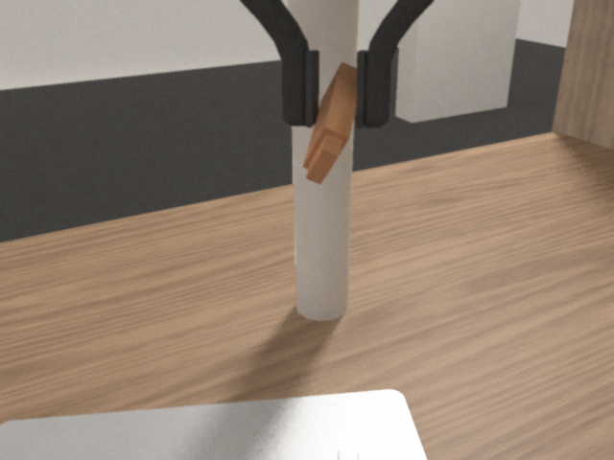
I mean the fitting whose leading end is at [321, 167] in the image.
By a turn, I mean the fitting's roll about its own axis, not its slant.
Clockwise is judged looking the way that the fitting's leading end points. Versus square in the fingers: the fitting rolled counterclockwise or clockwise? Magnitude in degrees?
counterclockwise, 26°
